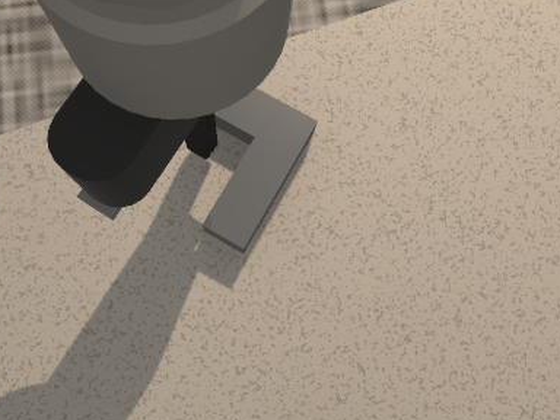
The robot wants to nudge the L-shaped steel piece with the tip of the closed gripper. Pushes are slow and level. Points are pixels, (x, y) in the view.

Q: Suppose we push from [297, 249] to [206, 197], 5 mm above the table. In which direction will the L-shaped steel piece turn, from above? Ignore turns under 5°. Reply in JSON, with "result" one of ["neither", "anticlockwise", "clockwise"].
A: {"result": "clockwise"}
